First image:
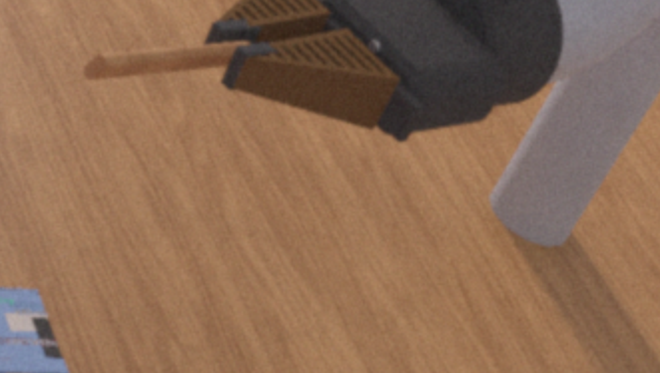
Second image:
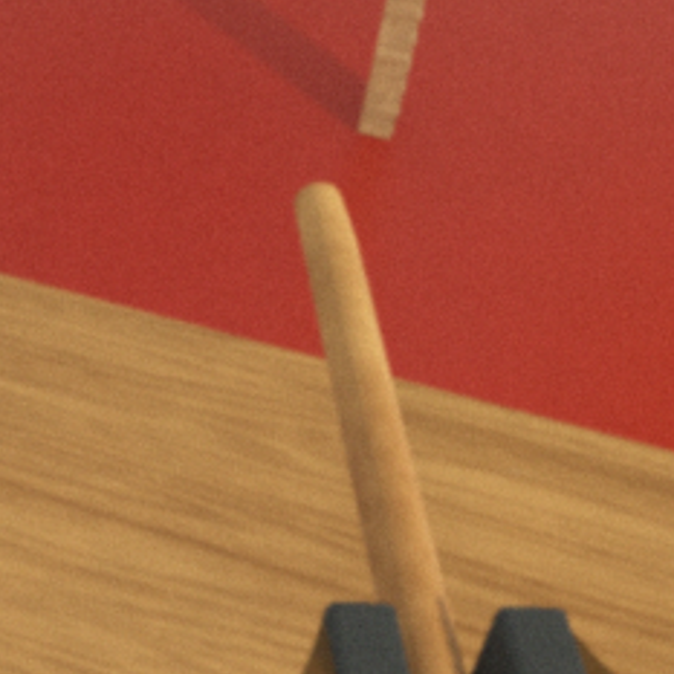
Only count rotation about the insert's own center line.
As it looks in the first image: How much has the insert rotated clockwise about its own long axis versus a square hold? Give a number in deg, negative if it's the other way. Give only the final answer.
24.5
